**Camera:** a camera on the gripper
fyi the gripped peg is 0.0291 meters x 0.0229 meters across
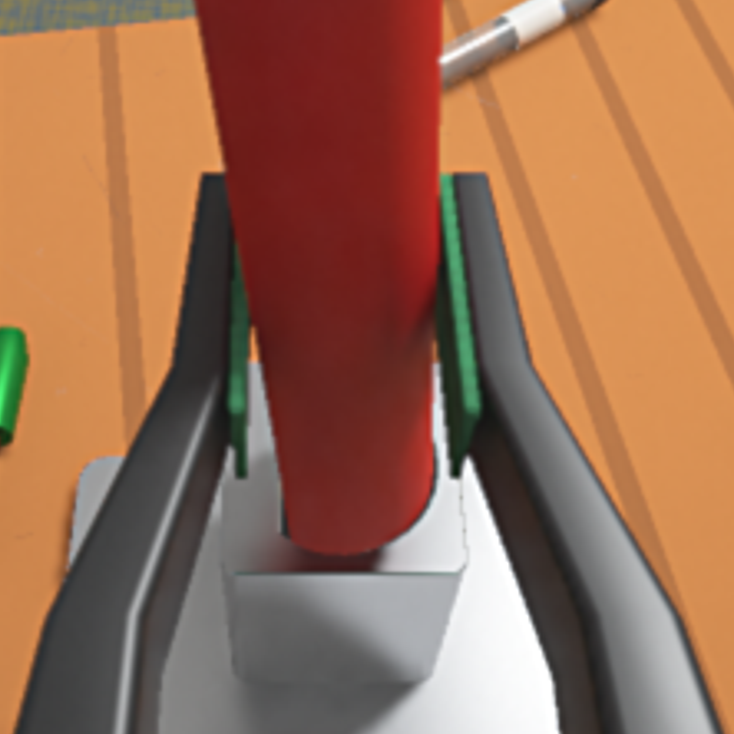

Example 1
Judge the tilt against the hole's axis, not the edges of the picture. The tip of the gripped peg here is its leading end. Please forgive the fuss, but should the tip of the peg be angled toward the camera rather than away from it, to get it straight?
No
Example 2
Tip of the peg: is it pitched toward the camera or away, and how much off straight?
Toward, 2°
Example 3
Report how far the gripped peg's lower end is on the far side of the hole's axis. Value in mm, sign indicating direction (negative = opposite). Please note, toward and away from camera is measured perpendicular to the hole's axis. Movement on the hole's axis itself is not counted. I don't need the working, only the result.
-7.0
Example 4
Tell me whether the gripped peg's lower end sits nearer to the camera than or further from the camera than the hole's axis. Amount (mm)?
7.0 mm nearer
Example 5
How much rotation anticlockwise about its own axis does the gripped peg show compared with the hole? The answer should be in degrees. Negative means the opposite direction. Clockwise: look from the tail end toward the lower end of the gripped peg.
1
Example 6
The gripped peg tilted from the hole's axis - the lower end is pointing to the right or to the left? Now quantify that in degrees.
5° right
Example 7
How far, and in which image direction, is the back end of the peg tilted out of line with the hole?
5° to the left
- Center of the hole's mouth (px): (340, 460)
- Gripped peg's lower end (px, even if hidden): (341, 472)
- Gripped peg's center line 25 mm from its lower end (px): (332, 386)
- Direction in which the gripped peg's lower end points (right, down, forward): [0.08, 0.65, 0.76]
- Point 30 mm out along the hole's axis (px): (348, 367)
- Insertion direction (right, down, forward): [0.00, 0.62, 0.79]
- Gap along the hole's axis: 9.4 mm
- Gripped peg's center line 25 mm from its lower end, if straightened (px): (347, 392)
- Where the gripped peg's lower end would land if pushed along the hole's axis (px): (339, 498)
